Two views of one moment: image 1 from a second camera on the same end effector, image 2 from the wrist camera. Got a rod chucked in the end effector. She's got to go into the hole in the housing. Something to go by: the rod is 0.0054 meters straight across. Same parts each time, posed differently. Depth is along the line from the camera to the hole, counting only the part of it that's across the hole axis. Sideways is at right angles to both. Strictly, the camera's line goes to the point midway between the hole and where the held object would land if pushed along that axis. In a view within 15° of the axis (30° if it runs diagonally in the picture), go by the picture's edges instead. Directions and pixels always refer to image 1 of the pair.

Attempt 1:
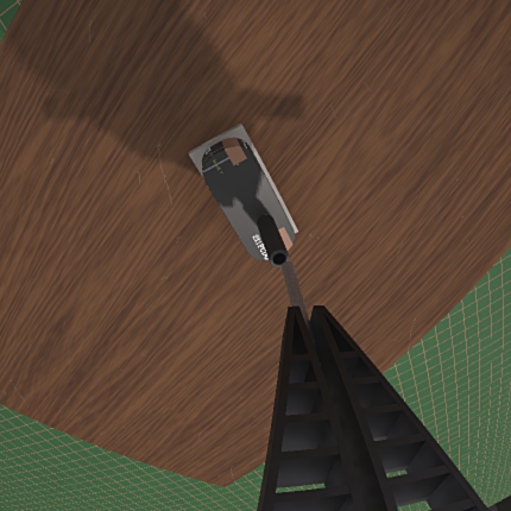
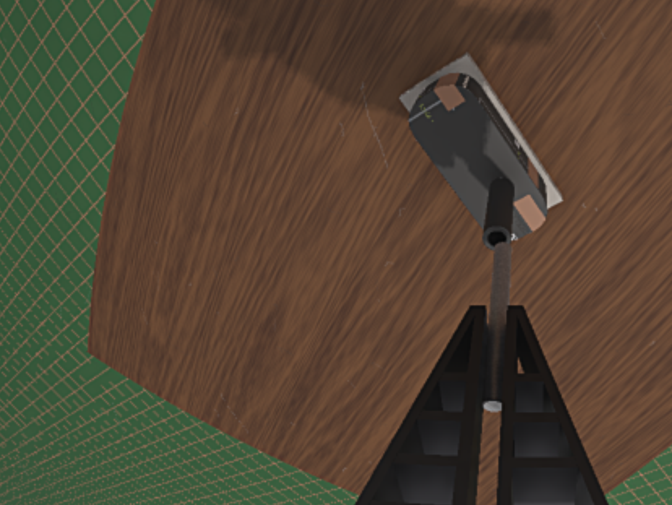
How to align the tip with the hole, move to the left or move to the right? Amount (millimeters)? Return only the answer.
Left, 2.1 mm
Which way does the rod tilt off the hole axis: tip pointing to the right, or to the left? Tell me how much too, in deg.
Right, 4°
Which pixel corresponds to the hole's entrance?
[279, 259]
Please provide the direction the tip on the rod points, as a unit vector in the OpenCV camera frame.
[0.00, -0.62, 0.79]

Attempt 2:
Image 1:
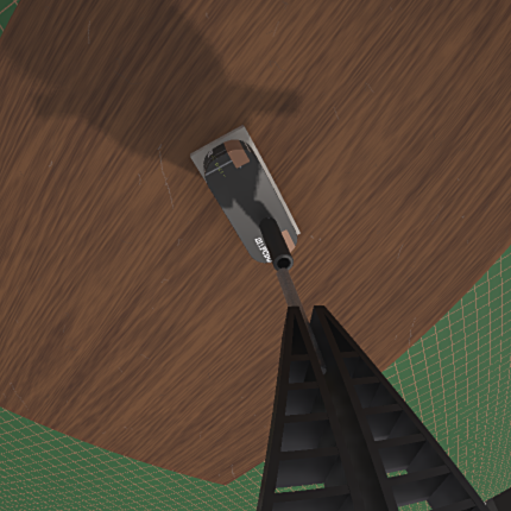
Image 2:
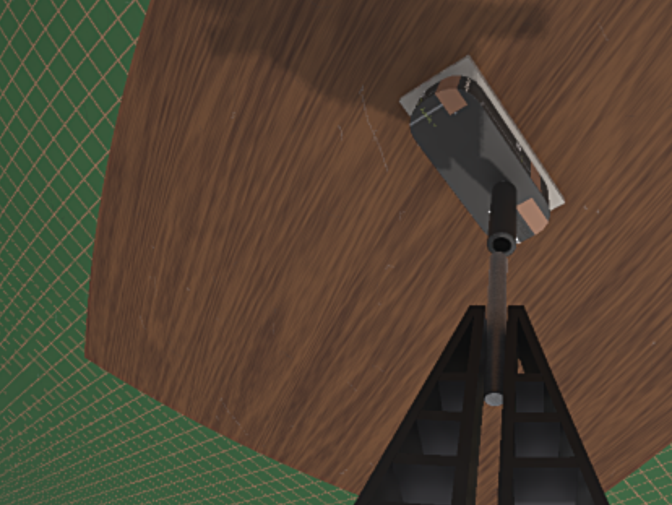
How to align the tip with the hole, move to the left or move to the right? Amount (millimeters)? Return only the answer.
Right, 2.0 mm
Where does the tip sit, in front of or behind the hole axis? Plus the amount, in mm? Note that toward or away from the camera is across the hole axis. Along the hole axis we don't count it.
Behind, 1.8 mm
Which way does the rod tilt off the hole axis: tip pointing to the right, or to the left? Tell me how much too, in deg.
0°
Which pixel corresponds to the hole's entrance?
[283, 263]
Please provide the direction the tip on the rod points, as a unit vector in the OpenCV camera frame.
[-0.03, -0.52, 0.85]

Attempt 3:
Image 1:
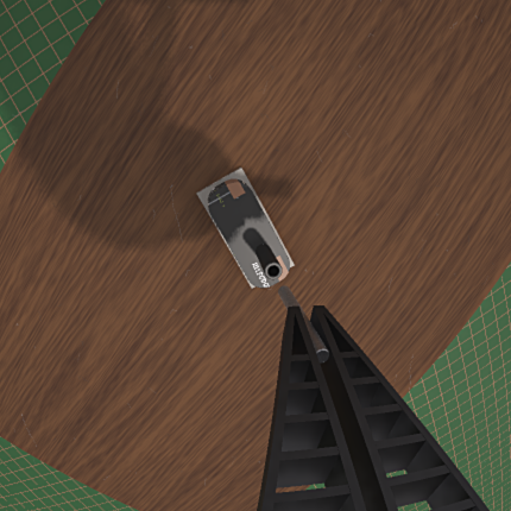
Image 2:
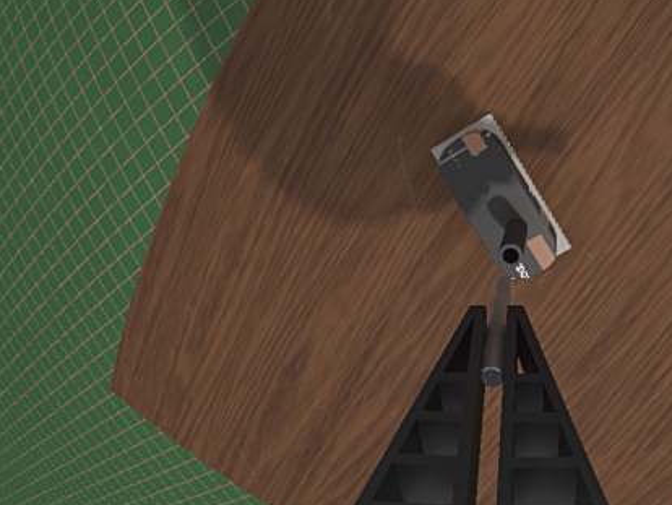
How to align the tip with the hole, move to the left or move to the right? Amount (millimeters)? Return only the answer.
Left, 0.1 mm
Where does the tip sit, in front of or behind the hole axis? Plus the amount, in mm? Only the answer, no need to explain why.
In front, 0.1 mm
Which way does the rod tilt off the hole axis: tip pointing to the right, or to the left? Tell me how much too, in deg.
Left, 2°
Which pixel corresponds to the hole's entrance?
[273, 271]
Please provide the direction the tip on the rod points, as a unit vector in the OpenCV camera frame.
[0.01, -0.27, 0.96]

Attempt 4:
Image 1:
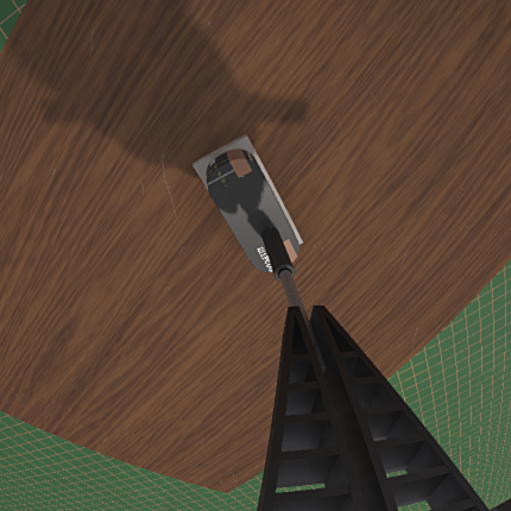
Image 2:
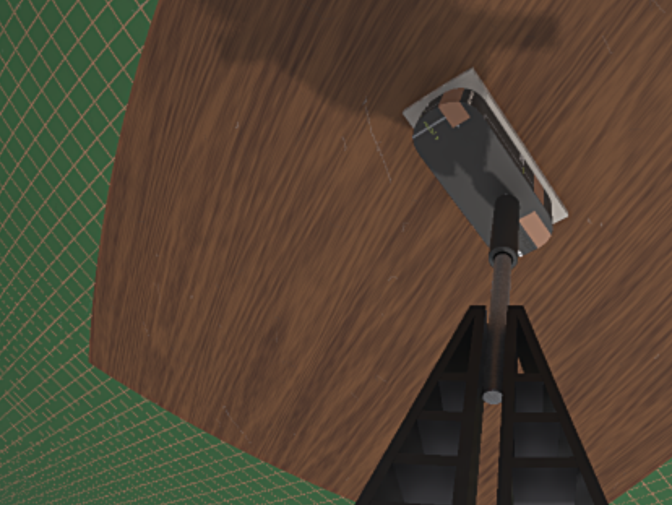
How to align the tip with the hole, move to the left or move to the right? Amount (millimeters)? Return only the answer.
0.0 mm
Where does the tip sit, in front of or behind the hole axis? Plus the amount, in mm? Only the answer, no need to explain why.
0.0 mm
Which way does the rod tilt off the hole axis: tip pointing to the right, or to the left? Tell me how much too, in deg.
0°
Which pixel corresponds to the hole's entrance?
[285, 273]
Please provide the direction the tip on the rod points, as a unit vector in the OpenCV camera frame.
[0.00, -0.50, 0.87]

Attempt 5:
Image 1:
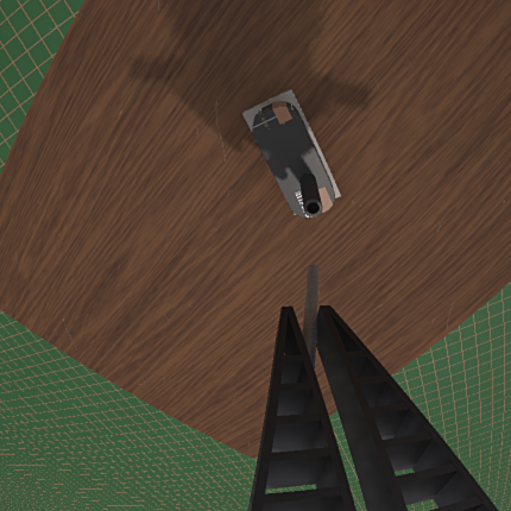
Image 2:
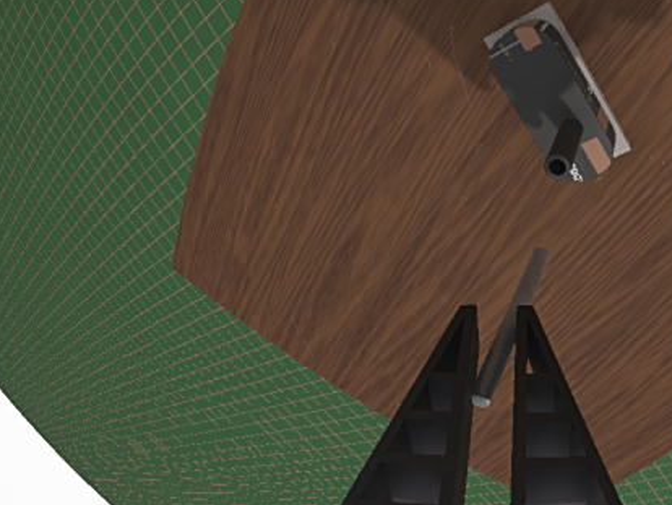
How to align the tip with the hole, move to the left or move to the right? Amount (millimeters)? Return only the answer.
Right, 4.0 mm
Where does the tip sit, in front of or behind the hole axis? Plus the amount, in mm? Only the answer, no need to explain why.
Behind, 14.6 mm
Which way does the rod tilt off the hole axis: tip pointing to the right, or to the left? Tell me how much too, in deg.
Right, 6°
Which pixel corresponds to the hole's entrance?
[313, 208]
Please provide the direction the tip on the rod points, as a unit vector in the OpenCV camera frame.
[0.27, -0.57, 0.78]

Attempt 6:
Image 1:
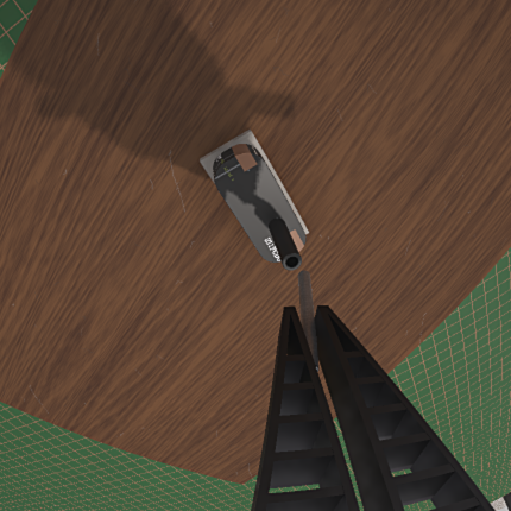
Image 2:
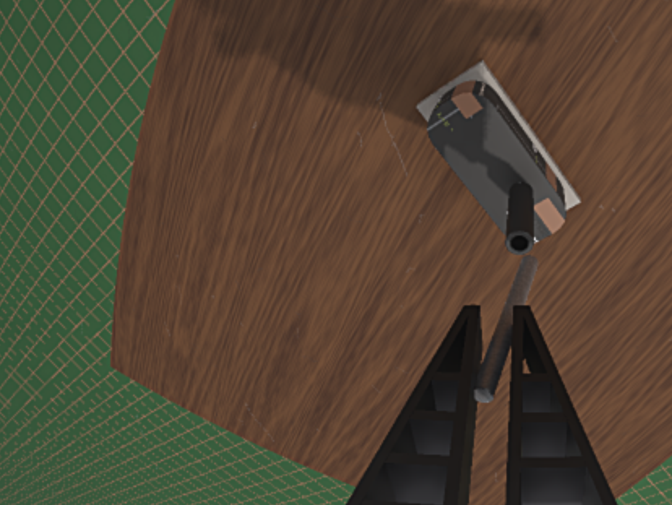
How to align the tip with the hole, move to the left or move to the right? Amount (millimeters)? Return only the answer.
Left, 2.6 mm
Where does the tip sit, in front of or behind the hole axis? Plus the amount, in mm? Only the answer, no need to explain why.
Behind, 2.5 mm
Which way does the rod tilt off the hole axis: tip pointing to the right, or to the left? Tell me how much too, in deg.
Right, 10°
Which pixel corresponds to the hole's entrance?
[292, 262]
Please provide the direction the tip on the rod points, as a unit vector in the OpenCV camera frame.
[0.19, -0.49, 0.85]
